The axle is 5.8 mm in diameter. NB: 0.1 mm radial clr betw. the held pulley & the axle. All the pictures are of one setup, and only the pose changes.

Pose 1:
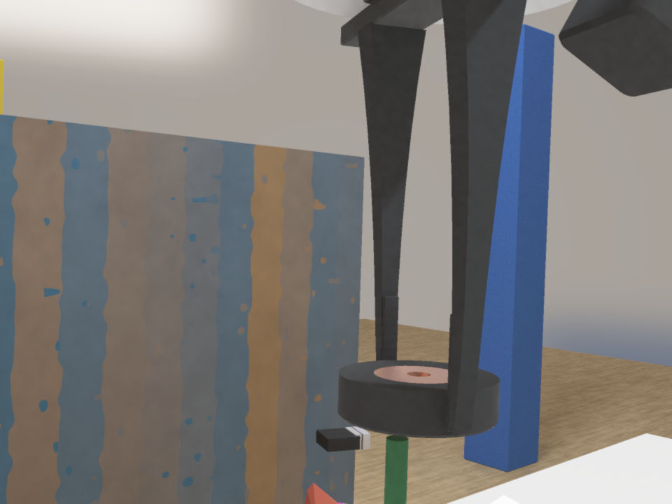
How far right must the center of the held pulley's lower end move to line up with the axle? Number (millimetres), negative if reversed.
-5

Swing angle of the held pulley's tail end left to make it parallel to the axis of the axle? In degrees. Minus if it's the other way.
0.0

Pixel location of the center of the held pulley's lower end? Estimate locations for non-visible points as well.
(417, 416)

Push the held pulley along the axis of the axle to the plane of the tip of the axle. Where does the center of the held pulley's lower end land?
(415, 451)

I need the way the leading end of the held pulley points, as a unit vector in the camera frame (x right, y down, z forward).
[-0.03, 1.00, 0.03]

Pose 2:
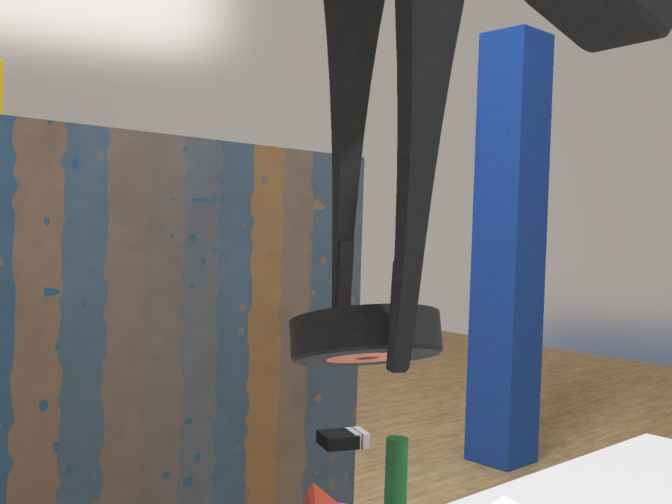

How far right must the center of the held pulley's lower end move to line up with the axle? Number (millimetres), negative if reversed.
8

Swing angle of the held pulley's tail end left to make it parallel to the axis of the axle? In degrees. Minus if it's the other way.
-6.4

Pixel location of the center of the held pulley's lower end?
(367, 358)

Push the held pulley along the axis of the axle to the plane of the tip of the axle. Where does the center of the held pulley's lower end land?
(364, 439)

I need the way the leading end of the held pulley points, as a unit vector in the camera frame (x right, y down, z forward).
[0.06, 0.97, -0.25]
